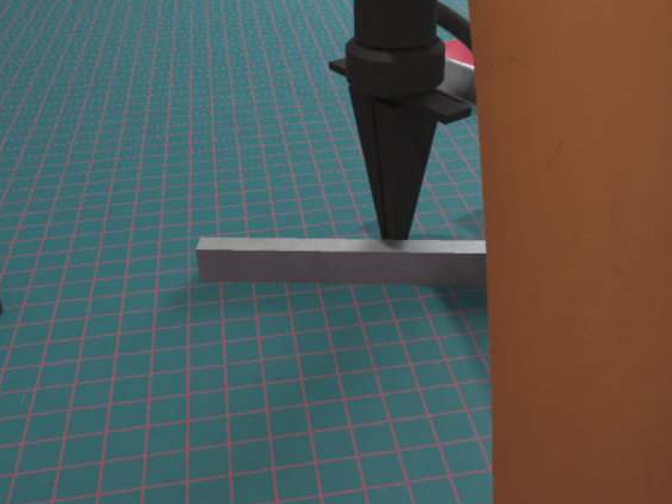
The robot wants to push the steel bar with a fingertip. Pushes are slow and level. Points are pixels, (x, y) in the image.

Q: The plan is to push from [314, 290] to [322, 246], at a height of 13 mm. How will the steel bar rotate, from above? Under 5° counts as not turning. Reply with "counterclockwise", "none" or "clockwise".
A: clockwise
